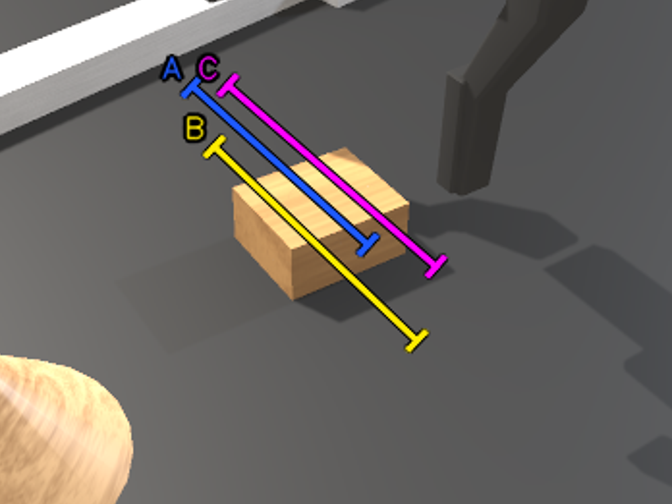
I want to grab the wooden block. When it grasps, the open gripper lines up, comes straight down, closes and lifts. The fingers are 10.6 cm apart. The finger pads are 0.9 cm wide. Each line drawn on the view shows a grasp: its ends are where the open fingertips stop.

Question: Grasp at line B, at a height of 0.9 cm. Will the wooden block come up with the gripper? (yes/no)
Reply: yes
